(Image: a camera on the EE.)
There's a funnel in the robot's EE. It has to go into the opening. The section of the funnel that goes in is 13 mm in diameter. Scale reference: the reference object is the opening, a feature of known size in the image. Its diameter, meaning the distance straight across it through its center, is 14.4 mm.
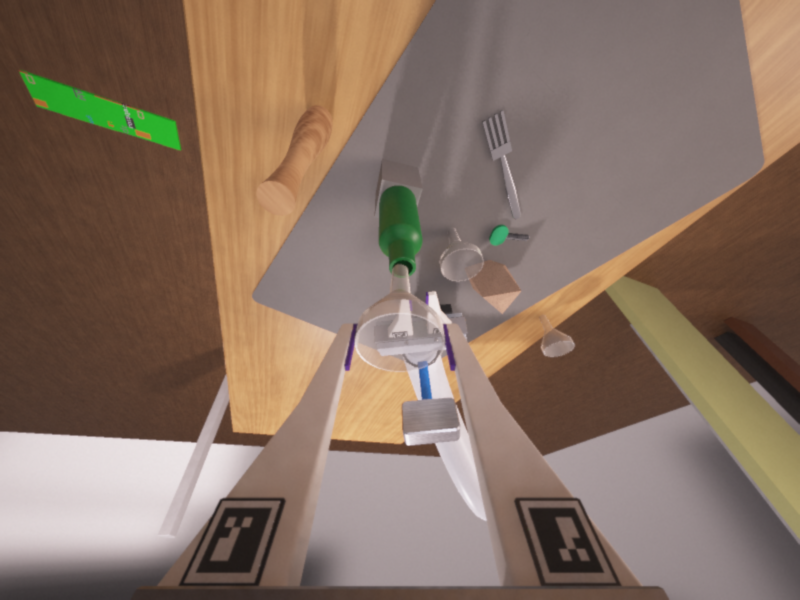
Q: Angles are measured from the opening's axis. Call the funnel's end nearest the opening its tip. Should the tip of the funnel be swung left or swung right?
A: It should be swung left.

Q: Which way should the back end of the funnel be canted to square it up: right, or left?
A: It should be canted right.

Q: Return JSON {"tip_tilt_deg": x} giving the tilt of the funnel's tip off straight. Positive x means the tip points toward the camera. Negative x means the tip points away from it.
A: {"tip_tilt_deg": -7}

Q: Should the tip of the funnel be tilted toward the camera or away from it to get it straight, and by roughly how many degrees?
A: Toward the camera, 7°

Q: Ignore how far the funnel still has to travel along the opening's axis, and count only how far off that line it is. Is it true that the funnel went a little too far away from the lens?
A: No

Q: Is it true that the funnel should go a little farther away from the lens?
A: Yes

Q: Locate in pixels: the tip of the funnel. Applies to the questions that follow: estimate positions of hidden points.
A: [400, 270]

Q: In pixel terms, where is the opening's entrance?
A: [402, 268]

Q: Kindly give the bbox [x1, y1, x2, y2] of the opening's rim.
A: [392, 260, 412, 276]

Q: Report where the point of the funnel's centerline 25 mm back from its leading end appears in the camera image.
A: [400, 294]

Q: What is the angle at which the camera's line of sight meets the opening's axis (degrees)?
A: 41°

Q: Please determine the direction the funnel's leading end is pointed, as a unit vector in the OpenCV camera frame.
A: [0.00, -0.65, 0.76]

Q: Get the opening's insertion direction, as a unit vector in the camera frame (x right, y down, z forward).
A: [-0.04, -0.73, 0.68]

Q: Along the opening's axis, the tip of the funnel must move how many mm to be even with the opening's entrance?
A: 5.0 mm

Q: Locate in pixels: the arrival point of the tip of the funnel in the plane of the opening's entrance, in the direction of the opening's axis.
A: [399, 266]

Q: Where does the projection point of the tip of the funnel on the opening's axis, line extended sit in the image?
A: [402, 273]
